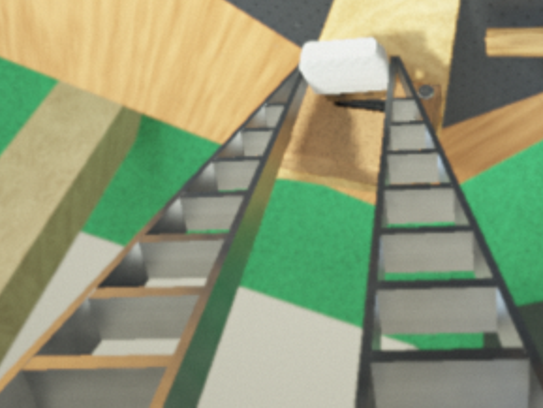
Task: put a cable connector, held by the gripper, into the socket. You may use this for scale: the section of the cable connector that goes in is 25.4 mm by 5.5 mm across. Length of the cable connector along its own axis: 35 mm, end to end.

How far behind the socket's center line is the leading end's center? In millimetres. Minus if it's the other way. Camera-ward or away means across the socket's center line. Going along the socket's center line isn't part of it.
0.8
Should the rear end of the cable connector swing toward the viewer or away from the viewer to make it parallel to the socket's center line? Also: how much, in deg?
away, 6 deg
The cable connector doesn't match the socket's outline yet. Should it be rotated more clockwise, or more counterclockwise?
It should be rotated more clockwise.
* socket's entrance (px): (363, 103)
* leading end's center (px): (357, 93)
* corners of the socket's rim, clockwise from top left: (335, 93), (396, 100), (393, 114), (331, 106)
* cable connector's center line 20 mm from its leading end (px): (347, 69)
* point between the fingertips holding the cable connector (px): (351, 65)
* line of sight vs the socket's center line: 32 deg
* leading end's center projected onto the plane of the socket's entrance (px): (359, 102)
